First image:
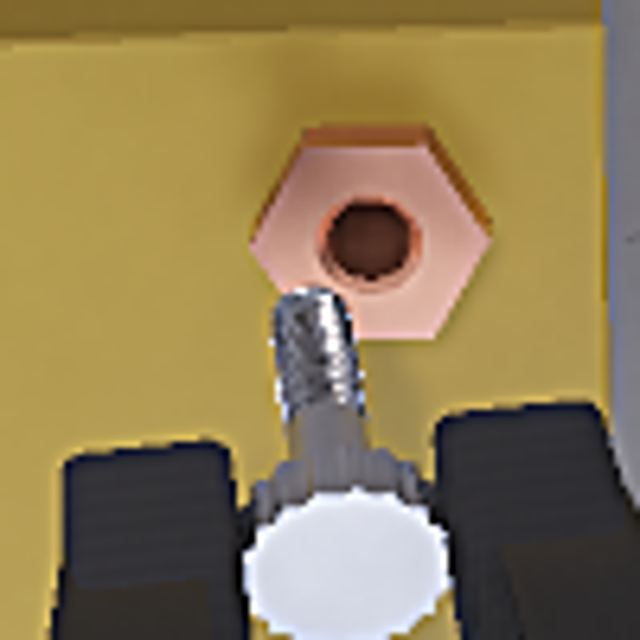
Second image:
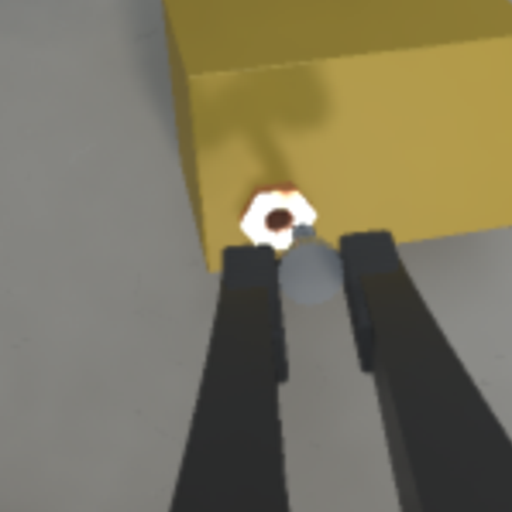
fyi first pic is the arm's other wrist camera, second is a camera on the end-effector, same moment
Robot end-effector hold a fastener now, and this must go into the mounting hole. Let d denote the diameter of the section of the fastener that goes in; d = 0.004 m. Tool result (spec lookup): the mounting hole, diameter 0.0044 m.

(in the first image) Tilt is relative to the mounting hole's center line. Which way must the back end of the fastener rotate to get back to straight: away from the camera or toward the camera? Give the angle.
Toward the camera, 13°

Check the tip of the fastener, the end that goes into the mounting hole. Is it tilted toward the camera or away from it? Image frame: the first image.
Toward the camera

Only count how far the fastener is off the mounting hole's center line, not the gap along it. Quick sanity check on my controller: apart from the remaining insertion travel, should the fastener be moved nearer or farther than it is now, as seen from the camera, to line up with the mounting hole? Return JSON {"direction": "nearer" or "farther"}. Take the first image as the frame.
{"direction": "nearer"}

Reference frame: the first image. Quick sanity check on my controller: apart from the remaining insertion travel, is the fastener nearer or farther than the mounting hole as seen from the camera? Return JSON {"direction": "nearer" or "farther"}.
{"direction": "farther"}

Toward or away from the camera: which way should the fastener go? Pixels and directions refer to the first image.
Toward the camera

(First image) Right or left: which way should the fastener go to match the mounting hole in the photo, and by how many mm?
Right, 2.5 mm

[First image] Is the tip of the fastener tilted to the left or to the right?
The tip is tilted to the left.

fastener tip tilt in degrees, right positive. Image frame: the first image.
-10

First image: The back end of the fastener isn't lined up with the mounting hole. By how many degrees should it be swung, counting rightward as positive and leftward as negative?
-10°
